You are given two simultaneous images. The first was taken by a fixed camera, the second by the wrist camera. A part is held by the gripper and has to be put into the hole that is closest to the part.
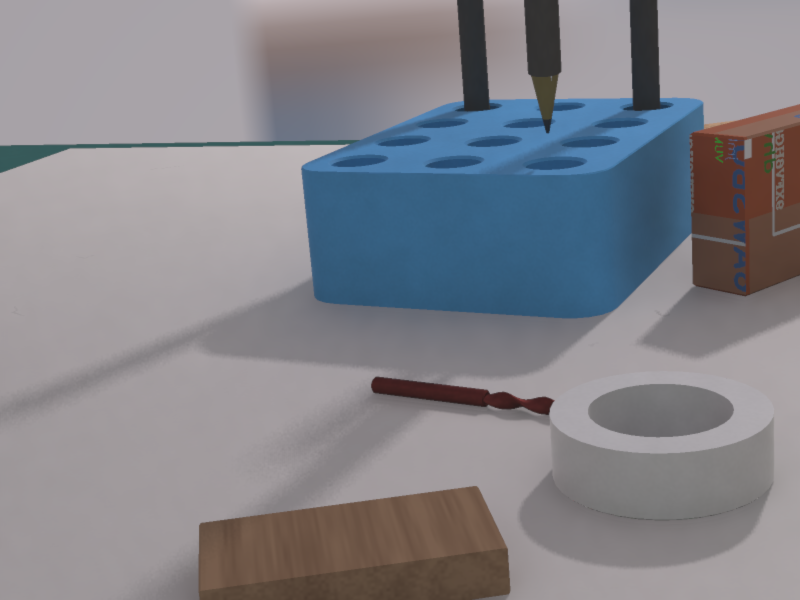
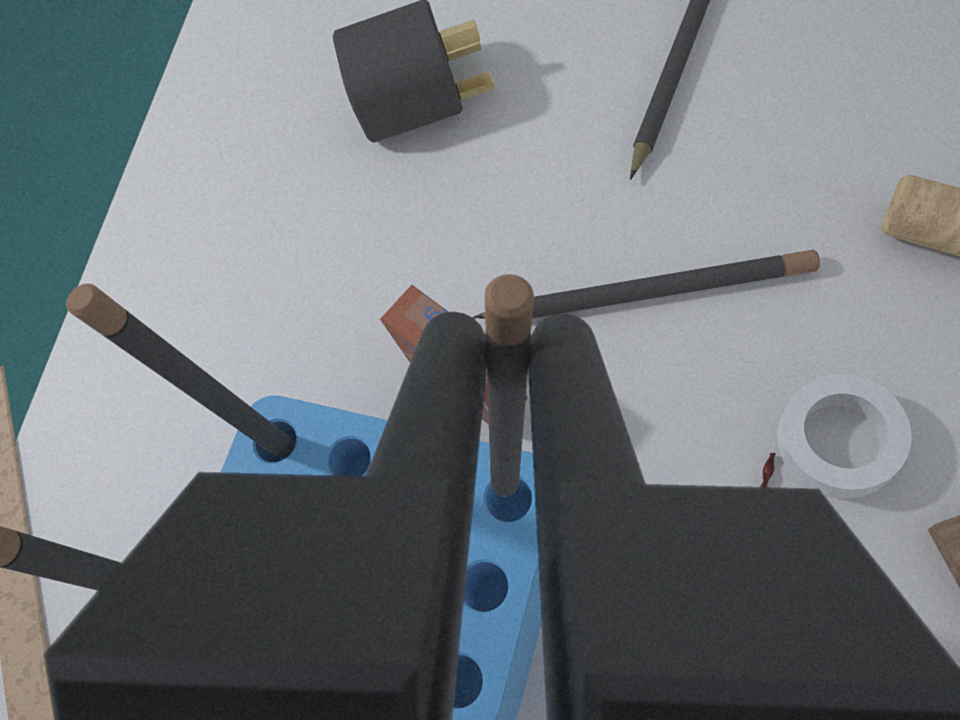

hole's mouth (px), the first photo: (554, 163)
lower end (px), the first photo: (547, 132)
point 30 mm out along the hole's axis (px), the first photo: (548, 35)
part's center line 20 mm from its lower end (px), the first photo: (543, 50)
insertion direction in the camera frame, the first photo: [0.08, 0.96, 0.28]
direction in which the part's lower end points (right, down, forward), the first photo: [0.09, 0.89, 0.44]
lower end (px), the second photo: (504, 496)
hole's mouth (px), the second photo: (508, 498)
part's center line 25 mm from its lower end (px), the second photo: (505, 471)
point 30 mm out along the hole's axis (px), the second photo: (490, 470)
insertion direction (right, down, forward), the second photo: [0.19, 0.39, 0.90]
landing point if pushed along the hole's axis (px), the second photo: (508, 502)
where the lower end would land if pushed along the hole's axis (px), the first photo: (549, 163)
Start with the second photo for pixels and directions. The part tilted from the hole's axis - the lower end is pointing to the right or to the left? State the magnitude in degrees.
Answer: left, 10°
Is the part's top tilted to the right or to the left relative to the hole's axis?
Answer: right
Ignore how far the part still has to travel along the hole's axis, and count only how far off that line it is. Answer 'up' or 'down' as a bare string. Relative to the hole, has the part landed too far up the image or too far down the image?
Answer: down
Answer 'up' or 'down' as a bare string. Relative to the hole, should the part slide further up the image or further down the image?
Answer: up
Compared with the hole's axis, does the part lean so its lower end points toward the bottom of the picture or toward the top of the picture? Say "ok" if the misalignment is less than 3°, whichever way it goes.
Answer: ok
